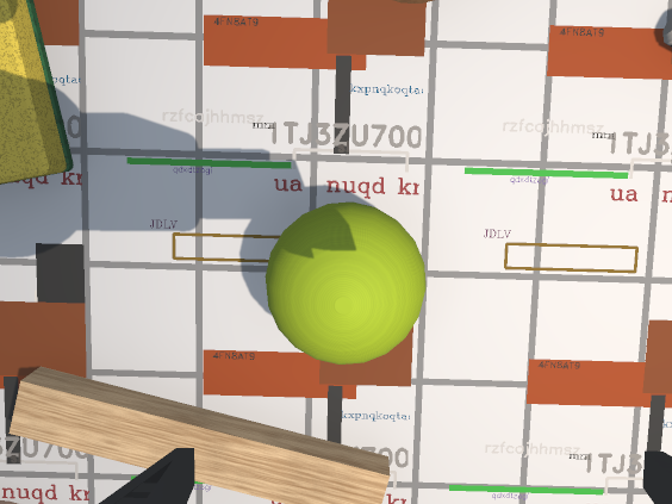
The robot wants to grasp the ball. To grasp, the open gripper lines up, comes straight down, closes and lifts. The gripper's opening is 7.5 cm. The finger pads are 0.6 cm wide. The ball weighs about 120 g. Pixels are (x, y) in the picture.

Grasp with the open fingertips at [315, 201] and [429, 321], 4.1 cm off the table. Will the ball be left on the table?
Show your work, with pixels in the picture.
Way in: clear.
The fingers overlap it by 3.0 cm from their tips.
Width at the pads: 6.6 cm
Once gripped, the pads press on it about 20° from head-on.
Weight: about 120 g
Center of mass: [345, 281], 1.6 cm horizontally from the middle of where it's gripped
The pads can hold that.
Answer: No.
